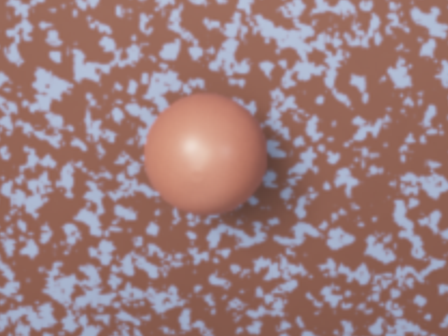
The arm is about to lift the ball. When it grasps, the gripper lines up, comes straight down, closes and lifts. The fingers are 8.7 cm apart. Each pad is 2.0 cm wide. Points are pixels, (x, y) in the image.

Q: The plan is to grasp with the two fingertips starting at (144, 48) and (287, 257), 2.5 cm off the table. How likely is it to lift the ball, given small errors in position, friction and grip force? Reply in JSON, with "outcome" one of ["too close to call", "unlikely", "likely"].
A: {"outcome": "likely"}
